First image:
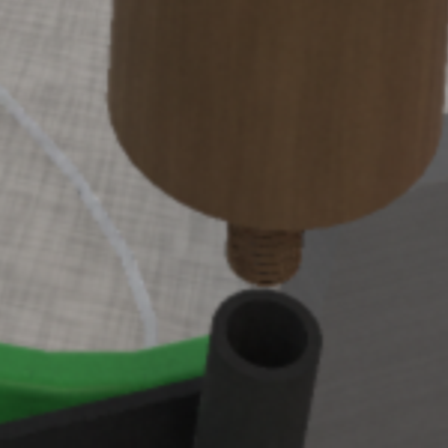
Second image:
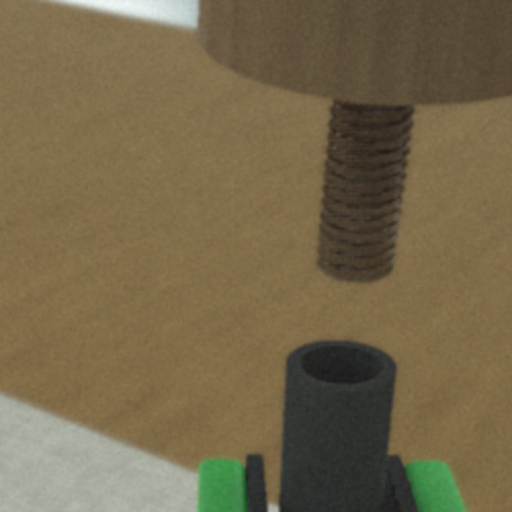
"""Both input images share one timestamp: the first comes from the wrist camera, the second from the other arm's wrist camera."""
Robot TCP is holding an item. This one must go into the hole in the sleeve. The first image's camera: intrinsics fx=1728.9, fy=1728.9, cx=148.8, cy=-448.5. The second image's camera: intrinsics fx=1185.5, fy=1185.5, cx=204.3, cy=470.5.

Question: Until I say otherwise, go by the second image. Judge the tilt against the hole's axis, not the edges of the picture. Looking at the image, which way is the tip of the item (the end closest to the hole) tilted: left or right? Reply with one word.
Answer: left

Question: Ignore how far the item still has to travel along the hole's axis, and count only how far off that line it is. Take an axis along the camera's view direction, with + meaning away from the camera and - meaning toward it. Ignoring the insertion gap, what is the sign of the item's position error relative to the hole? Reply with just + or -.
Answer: -

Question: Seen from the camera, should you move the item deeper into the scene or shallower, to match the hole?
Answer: Deeper

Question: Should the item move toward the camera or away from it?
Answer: away

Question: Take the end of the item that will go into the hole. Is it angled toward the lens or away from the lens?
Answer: Away from the lens

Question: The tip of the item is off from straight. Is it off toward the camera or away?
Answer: away

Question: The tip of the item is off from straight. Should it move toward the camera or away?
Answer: toward
